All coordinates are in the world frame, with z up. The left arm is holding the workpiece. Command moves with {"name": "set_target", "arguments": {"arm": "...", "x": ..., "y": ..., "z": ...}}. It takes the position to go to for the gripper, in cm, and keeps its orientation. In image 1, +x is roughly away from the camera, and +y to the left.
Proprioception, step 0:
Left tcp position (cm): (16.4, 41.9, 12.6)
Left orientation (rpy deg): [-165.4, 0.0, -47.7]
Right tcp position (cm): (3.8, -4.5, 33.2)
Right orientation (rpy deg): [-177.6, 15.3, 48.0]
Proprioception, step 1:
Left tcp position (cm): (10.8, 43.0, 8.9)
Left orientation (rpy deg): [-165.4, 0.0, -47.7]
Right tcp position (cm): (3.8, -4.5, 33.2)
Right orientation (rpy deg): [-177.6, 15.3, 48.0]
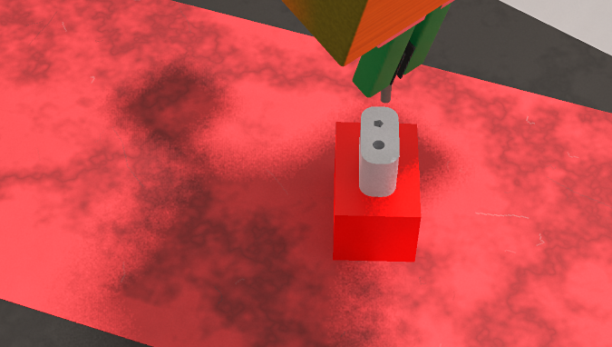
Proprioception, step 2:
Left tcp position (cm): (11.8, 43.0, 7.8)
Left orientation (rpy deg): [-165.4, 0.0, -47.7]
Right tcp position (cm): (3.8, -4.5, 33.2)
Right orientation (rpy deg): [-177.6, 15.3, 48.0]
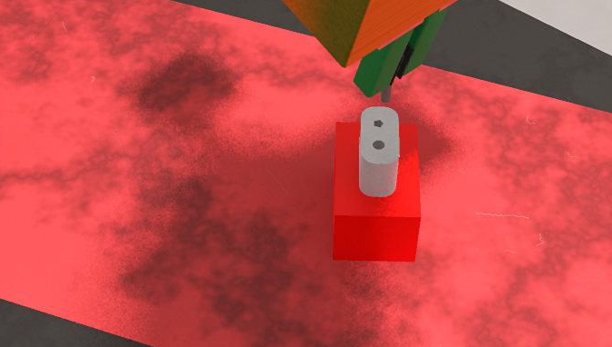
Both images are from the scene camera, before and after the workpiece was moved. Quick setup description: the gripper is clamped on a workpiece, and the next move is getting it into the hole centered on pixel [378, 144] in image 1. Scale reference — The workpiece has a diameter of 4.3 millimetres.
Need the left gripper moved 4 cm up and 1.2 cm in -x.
{"name": "set_target", "arguments": {"arm": "left", "x": 10.6, "y": 43.0, "z": 11.8}}
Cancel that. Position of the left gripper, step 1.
(10.8, 43.0, 8.9)
